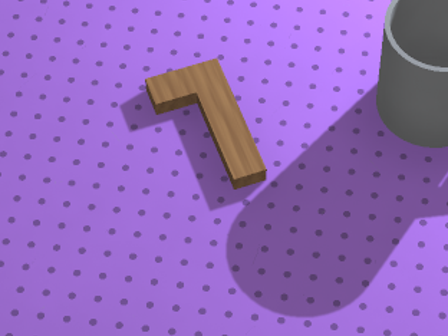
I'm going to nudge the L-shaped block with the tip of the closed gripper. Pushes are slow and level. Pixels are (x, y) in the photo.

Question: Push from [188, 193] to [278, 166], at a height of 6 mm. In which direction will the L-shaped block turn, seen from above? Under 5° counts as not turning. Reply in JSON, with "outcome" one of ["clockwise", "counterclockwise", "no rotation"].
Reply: {"outcome": "counterclockwise"}
